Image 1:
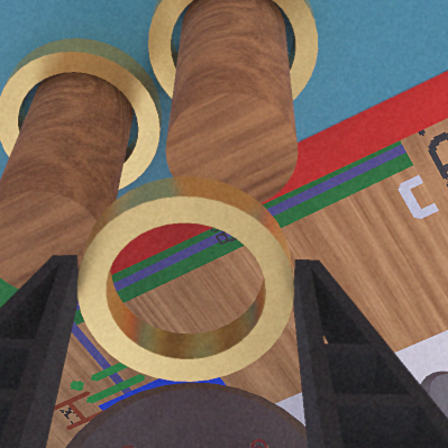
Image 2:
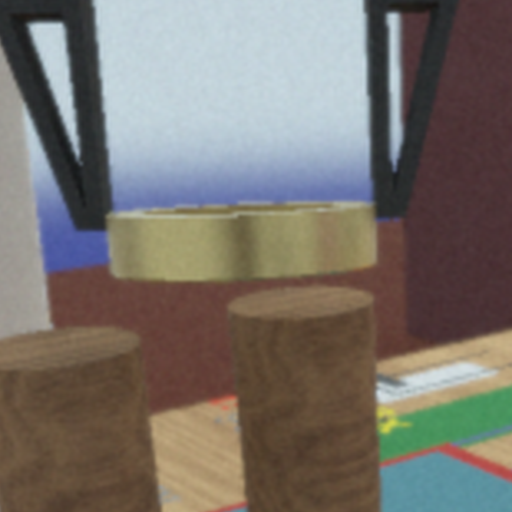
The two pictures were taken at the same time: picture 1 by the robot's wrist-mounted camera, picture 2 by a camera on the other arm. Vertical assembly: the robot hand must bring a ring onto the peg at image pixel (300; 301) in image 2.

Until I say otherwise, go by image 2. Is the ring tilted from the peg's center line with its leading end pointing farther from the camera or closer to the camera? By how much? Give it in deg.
5 degrees closer
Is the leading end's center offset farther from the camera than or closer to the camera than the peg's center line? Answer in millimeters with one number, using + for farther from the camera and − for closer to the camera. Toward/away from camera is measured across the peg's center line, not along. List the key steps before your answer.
Image 2: leading end at [245, 267], peg at [300, 301]
Image 1: leading end at [187, 269], peg at [231, 153]
Let g be the gap along the axis, d the offset away from image 2's camera, and s the offset to the right in image 2
s ≈ -7.0 mm
In image 2 it looks 4.6 mm out along the axis: 0.98 g + 0.21 d = 4.6
In image 1 it looks 18.8 mm out along the axis: 0.48 g - 0.88 d - 0.01 s = 18.8
Solving: g = 8.3 mm, d = -16.8 mm
=> -16.8
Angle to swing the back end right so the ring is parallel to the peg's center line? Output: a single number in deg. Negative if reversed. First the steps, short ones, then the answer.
Leading end at [245, 267]
10 mm back along its center line: [240, 185]
If it were straight, that would be at [239, 185]
The difference has a component of 1.1 px right
At about 8.14 px/mm, that's 1.1 / 8.14 = 0.1 mm
Its back end leans asin(0.1 / 10) = 1° that way, so its leading end points left
=> -1
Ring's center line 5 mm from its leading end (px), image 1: [186, 286]
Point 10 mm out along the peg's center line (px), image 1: [231, 185]
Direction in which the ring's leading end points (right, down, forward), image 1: [-0.03, -0.44, 0.90]
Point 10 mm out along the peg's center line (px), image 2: [296, 231]
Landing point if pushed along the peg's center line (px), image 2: [251, 332]
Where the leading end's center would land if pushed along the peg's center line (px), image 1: [189, 240]
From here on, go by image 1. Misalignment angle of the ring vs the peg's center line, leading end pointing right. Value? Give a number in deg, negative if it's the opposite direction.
-1
